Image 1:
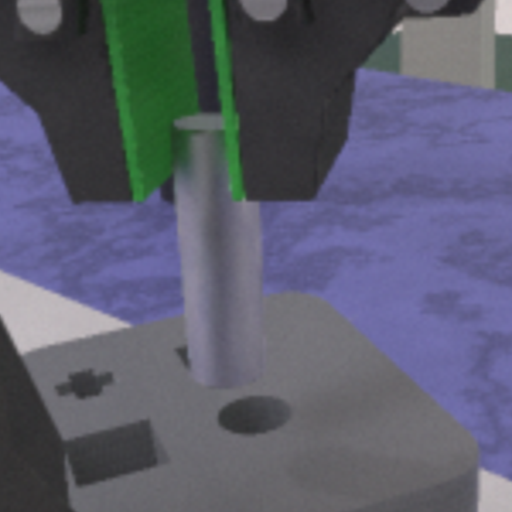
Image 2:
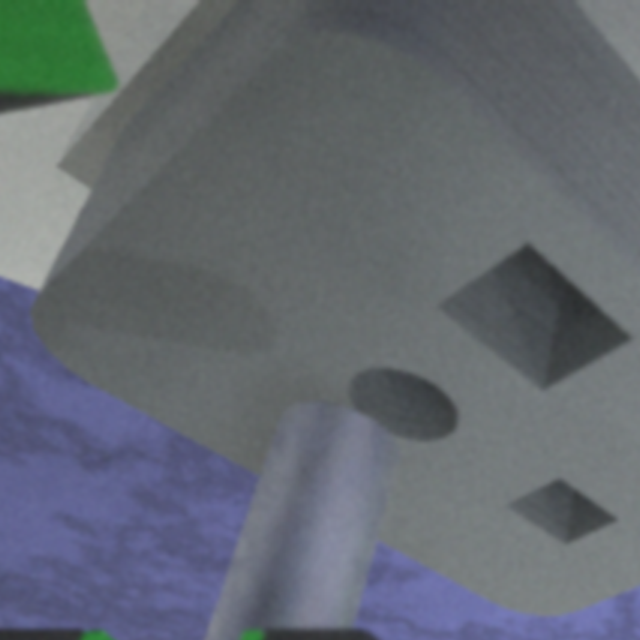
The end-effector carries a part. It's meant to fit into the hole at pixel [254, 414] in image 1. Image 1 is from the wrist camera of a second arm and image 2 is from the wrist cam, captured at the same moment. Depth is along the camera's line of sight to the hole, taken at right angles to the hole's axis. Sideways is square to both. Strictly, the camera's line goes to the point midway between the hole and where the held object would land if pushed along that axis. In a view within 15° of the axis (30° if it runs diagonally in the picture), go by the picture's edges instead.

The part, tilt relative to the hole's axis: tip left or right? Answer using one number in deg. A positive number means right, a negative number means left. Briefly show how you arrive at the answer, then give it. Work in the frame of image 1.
Tip at [228, 373]
30 mm back along its center line: [213, 140]
If it were straight, that would be at [199, 144]
The difference has a component of 14.9 px right
At about 8.66 px/mm, that's 14.9 / 8.66 = 1.7 mm
Its tail end leans asin(1.7 / 30) = 3° that way, so its tip points left
So: -3
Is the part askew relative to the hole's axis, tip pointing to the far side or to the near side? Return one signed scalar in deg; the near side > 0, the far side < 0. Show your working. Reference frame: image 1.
If it were straight, the part would be seen about 62° from end-on
It's seen about 64° from end-on
Its tail end leans 64 - 62 = 2° to the far side, so its tip points to the near side
So: 2
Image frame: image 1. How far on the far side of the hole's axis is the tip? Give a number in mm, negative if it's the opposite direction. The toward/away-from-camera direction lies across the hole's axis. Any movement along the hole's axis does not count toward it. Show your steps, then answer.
Image 1: tip at [228, 373], hole at [254, 414]
Image 2: tip at [342, 434], hole at [404, 406]
Let g be the gap along the axis, d the offset away from image 1's camera, and s the offset to the right in image 1
s ≈ -2.9 mm
In image 1 it looks 5.7 mm out along the axis: 0.86 g + 0.51 d + 0.01 s = 5.7
In image 2 it looks -4.2 mm across the axis (right is positive): 0.75 d - 0.66 s = -4.2
Solving: g = 11.5 mm, d = -8.2 mm
So: -8.2
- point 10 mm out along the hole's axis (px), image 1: [247, 352]
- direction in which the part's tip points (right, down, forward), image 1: [0.03, 0.89, 0.45]
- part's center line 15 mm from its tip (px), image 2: [299, 576]
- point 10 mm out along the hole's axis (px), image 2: [384, 482]
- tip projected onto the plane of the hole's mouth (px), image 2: [370, 342]
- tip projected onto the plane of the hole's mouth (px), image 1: [237, 447]
